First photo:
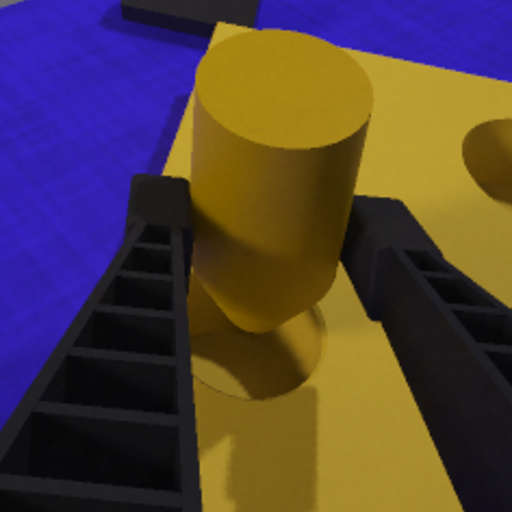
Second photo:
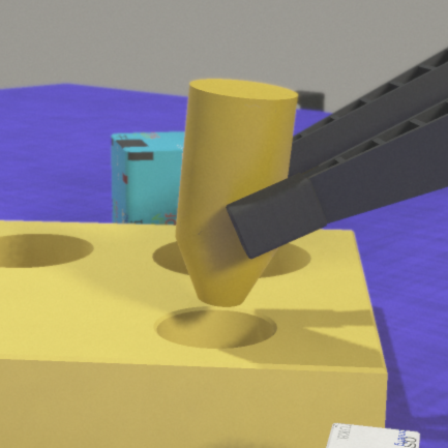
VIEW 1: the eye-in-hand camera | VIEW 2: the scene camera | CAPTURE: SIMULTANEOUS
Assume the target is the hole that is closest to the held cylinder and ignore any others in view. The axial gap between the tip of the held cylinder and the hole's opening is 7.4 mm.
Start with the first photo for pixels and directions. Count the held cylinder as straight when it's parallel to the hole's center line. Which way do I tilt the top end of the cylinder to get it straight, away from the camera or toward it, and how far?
Away from the camera, 6 degrees
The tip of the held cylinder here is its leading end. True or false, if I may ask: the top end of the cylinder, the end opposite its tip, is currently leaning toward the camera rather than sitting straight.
True
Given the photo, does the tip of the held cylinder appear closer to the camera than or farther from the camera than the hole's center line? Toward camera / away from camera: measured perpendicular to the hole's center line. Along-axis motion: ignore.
Closer
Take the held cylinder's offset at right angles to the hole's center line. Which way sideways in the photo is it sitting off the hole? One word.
right
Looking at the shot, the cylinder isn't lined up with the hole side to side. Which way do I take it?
Left
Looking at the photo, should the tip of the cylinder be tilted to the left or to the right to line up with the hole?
To the left.
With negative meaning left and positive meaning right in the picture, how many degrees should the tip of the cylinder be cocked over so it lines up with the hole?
-3°
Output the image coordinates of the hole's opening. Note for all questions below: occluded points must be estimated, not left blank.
[244, 321]
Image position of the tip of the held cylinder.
[254, 302]
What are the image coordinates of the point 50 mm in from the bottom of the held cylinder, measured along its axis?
[279, 110]
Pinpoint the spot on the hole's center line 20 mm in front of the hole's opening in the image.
[259, 250]
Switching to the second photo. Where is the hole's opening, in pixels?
[215, 326]
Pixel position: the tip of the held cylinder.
[220, 298]
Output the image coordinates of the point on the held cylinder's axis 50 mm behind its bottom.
[241, 111]
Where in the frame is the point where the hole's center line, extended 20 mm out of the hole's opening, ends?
[216, 252]
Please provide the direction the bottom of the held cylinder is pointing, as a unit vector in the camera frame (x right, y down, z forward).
[-0.10, 0.95, 0.28]
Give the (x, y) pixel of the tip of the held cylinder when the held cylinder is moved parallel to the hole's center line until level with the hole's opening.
[220, 324]
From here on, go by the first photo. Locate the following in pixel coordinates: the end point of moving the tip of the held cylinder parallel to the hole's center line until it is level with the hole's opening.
[249, 328]
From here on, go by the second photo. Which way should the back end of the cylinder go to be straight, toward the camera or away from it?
Away from the camera, by 3°.
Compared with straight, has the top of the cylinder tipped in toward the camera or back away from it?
It has tipped 3 degrees in toward the camera.
